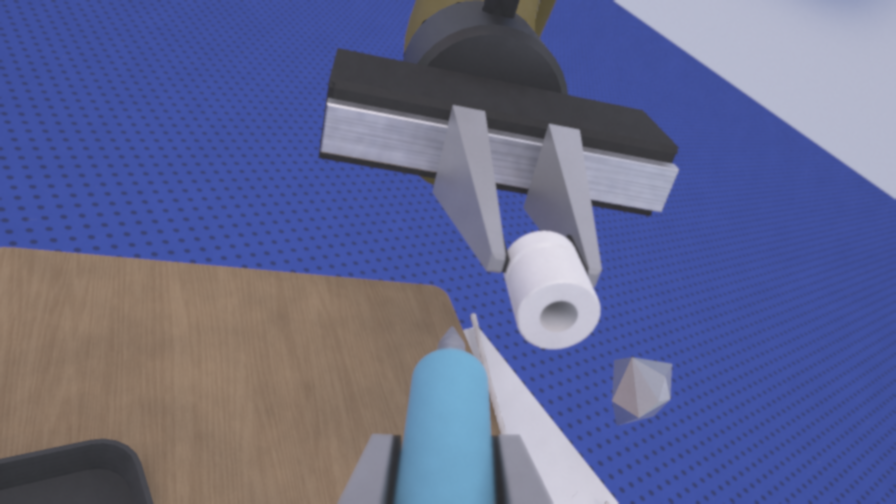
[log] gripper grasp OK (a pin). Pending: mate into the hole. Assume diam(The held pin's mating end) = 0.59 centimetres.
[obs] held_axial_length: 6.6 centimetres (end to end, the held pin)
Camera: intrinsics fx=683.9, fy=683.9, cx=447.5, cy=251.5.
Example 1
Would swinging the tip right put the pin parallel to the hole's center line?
no
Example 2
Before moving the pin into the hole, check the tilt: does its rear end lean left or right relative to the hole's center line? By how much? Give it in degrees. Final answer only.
3° left
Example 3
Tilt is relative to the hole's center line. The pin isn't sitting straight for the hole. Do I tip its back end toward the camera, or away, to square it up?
Away
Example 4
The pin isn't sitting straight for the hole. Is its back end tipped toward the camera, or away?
Toward
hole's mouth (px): x=558, y=316
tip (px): x=452, y=328
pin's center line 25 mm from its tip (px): x=449, y=389
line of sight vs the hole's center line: 38°
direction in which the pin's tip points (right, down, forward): [0.03, -0.36, 0.93]
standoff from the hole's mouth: 2 mm
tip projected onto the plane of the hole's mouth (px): x=451, y=324
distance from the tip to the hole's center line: 25 mm
